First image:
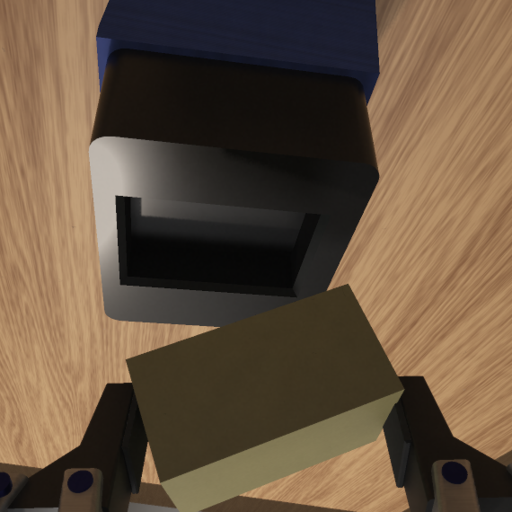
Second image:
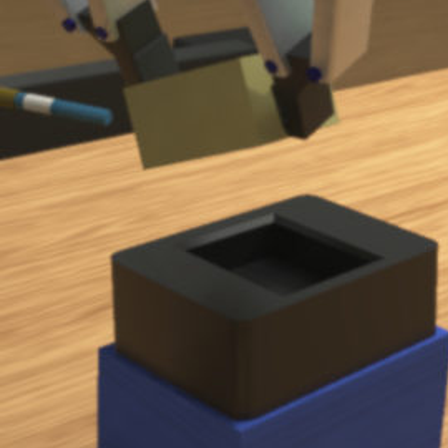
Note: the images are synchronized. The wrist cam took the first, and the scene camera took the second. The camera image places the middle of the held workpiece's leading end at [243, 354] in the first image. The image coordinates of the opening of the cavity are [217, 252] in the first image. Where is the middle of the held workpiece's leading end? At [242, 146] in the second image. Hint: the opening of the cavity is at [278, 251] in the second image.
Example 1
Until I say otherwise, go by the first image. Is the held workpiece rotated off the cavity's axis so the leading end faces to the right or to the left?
left
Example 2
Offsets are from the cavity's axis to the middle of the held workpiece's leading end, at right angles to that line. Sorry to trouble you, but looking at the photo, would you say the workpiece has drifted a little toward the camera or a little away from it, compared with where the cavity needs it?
toward
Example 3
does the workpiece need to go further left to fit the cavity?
yes
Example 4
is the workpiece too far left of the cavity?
no
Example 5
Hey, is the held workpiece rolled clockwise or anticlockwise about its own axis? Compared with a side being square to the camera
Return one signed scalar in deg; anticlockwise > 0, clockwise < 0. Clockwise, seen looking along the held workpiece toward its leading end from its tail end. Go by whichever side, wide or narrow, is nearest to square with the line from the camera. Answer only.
-7
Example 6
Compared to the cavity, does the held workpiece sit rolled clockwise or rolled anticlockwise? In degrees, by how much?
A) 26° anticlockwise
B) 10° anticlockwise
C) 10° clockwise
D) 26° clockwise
B
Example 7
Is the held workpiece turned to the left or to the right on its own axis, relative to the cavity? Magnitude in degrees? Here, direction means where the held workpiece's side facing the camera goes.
left, 10°
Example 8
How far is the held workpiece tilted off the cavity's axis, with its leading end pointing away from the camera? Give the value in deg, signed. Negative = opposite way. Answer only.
-2
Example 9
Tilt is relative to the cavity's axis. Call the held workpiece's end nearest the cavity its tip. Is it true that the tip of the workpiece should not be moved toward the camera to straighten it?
Yes
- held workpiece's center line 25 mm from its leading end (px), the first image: [282, 453]
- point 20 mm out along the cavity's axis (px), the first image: [215, 313]
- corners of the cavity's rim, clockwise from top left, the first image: [123, 201], [321, 219], [292, 293], [126, 281]
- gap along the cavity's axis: 36 mm
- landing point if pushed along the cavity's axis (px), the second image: [244, 253]
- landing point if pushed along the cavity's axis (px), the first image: [243, 235]
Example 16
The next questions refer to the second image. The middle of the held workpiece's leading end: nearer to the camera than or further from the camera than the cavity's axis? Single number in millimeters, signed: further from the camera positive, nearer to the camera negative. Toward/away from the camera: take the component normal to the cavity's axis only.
-1
